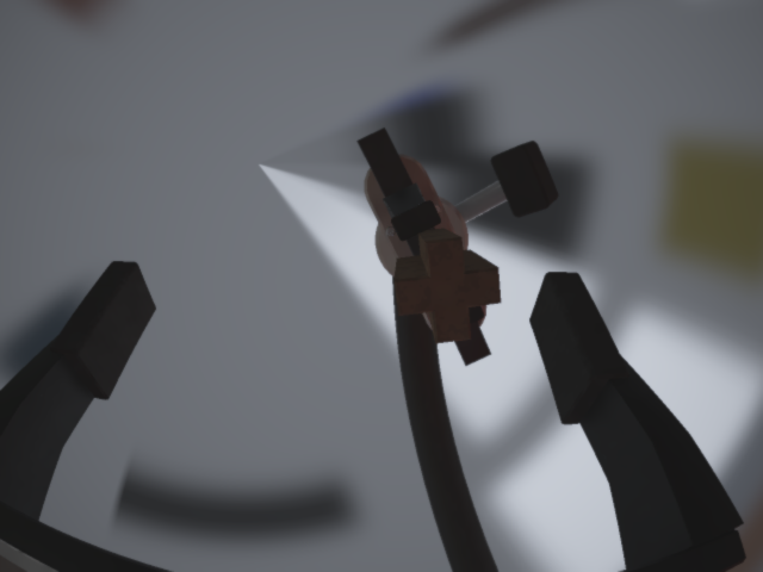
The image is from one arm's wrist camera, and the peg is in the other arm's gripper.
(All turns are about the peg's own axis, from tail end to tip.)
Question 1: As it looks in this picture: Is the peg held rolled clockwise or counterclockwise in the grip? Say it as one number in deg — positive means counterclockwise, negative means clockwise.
-18.6
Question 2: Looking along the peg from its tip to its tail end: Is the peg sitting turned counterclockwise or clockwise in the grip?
clockwise
